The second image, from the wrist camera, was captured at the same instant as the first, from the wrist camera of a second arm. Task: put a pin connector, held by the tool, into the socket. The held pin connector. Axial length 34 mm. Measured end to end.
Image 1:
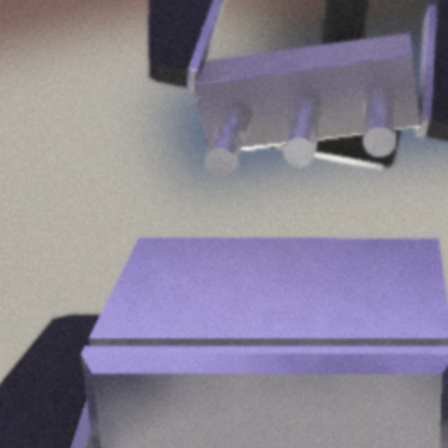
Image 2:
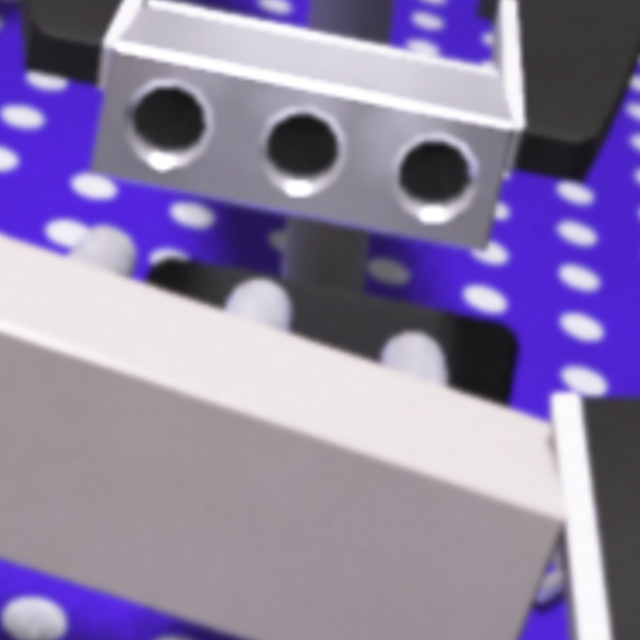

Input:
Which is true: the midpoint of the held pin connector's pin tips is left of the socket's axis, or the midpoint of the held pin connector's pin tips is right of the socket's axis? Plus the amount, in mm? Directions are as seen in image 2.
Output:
left, 0.8 mm
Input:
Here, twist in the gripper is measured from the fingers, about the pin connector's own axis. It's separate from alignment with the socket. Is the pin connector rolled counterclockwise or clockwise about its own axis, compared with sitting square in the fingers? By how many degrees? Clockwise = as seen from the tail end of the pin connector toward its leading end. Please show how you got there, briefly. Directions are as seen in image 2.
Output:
Across its leading end, its midline runs from [75, 248] to [439, 372]
Square in the fingers, that would run from [66, 313] to [451, 308]
So it's rolled about 20° clockwise
Answer: clockwise, 20°
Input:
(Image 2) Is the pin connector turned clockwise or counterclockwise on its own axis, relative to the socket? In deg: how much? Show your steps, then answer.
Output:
Across its leading end, its midline runs from [75, 248] to [439, 372]
Matched to the socket, that would run from [69, 273] to [446, 347]
So it's rolled about 8° clockwise
Answer: clockwise, 8°
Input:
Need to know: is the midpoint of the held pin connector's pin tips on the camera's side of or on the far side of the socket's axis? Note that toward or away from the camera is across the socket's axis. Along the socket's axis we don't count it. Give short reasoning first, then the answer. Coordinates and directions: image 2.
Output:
Image 2: leading end at [259, 310], socket at [302, 150]
Image 1: leading end at [299, 152], socket at [290, 280]
Let g be the gap along the axis, d the offset away from image 2's camera, and s the offset to the right in image 2
s ≈ -0.8 mm
In image 2 it looks 12.1 mm out along the axis: 0.24 g + 0.97 d + 0.01 s = 12.1
In image 1 it looks 18.6 mm out along the axis: 0.51 g + 0.85 d + 0.14 s = 18.6
Solving: g = 27.0 mm, d = 5.8 mm
Answer: far side
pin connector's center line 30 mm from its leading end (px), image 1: [311, 88]
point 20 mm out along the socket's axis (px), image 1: [302, 208]
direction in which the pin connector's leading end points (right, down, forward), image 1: [0.01, 0.35, -0.94]
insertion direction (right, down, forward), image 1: [0.01, 0.35, -0.94]
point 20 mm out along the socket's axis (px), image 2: [289, 212]
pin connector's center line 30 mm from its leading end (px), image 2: [221, 483]
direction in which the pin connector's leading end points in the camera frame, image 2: [-0.02, -0.16, 0.99]
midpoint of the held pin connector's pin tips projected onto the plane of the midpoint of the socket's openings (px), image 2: [281, 208]
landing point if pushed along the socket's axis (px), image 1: [283, 240]
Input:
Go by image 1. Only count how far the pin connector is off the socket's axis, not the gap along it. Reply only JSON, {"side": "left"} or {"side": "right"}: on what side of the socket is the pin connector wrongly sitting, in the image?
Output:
{"side": "left"}
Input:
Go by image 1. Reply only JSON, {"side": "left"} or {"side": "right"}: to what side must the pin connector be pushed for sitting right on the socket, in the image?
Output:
{"side": "right"}
